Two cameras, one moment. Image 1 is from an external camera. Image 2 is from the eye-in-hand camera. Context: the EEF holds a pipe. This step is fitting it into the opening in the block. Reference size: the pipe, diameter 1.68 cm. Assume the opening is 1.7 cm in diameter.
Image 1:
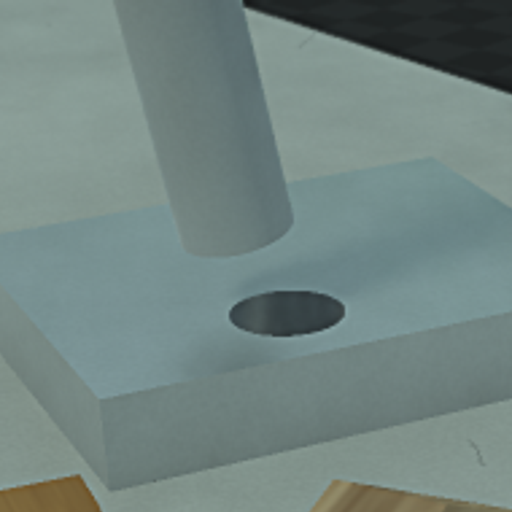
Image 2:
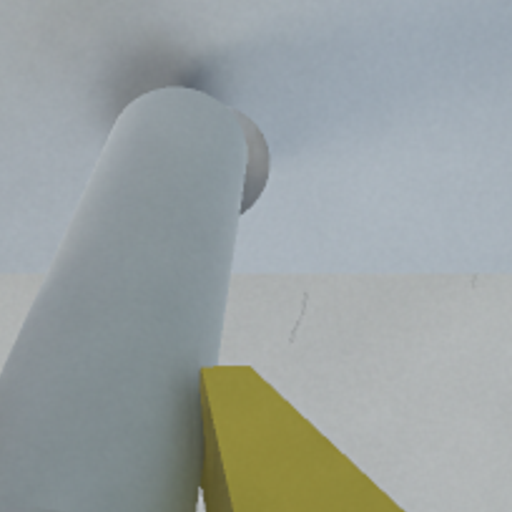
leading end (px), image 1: (236, 229)
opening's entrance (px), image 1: (287, 312)
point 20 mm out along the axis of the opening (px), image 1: (279, 179)
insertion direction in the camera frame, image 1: [0.01, 0.85, 0.53]
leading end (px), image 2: (177, 154)
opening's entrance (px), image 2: (205, 165)
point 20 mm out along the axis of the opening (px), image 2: (223, 223)
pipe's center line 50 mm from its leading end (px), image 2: (118, 352)
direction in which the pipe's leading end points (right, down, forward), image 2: [0.18, -0.30, 0.94]
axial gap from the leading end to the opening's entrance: 11.8 mm
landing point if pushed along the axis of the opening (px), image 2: (169, 124)
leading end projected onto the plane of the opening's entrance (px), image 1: (242, 305)
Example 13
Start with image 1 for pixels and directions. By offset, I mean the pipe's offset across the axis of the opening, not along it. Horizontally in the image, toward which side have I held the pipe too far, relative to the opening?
The left.
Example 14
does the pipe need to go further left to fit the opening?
no
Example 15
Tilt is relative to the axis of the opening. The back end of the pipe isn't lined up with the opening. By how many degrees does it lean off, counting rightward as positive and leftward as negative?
-9.6°
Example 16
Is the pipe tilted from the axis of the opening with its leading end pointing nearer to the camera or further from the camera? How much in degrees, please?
further, 5.0°
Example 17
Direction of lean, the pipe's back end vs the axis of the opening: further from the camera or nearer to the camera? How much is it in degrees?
nearer, 5.0°
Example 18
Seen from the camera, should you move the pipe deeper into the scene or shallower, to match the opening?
Shallower
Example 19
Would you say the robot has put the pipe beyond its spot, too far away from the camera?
Yes
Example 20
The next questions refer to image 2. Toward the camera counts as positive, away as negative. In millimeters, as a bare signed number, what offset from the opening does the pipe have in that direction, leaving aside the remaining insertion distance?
6.8
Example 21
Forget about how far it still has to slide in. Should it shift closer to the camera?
No
